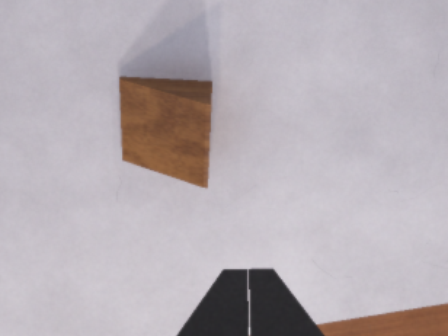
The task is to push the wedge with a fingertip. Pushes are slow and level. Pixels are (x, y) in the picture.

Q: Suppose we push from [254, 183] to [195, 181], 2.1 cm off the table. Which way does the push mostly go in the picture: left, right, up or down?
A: left

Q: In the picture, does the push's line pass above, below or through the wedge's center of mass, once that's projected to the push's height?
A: Below it

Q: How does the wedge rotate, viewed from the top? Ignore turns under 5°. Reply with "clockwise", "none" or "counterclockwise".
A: clockwise
